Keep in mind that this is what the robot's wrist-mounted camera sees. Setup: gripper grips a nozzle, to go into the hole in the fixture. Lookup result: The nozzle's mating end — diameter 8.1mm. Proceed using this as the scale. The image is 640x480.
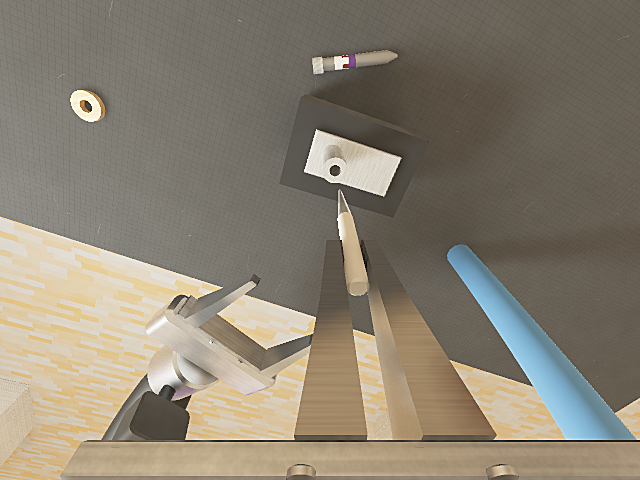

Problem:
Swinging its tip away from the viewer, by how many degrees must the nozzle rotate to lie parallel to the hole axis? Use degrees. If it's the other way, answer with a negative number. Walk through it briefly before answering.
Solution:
If it were straight, the nozzle would be seen about 19° from end-on
It's seen about 20° from end-on
Its tail end leans 20 - 19 = 1° away from the viewer, so its tip points toward the viewer
Answer: 1
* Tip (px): (339, 190)
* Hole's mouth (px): (335, 170)
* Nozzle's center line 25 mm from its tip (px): (342, 204)
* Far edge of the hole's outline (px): (336, 176)
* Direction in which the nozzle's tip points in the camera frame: [0.00, -0.49, 0.87]

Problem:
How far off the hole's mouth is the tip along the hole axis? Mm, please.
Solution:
Hard to tell from this far: probably 26 to 51 mm. A closer look would help.
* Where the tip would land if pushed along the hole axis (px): (336, 171)
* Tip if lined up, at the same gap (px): (338, 189)
